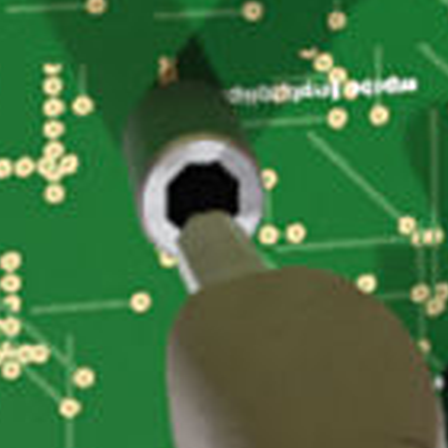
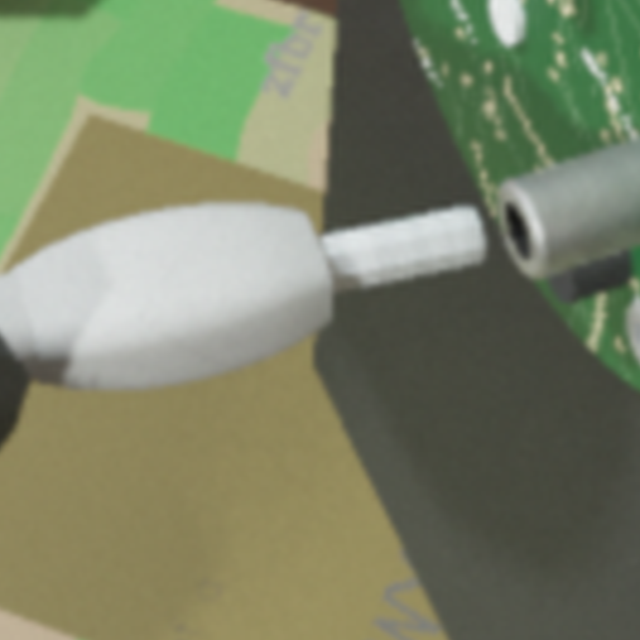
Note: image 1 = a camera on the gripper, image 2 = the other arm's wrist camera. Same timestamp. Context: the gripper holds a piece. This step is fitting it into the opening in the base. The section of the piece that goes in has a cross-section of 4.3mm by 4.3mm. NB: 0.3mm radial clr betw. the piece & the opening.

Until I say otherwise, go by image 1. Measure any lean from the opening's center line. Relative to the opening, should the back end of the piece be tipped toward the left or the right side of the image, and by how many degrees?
Toward the left side, 4 degrees
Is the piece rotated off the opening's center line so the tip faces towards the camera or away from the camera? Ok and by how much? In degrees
Towards, 5°
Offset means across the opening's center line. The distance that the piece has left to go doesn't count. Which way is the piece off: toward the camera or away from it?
Away from the camera, 1.6 mm.
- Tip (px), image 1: [209, 245]
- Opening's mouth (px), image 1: [202, 199]
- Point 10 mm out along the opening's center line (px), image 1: [218, 247]
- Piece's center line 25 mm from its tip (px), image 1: [302, 413]
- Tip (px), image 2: [474, 234]
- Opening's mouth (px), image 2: [518, 231]
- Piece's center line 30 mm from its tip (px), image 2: [108, 309]
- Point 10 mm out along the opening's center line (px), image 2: [404, 269]
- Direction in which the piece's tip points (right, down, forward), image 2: [0.96, -0.20, 0.17]
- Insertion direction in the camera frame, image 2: [0.93, -0.31, 0.17]
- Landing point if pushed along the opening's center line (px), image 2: [520, 219]
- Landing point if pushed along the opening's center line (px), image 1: [203, 225]
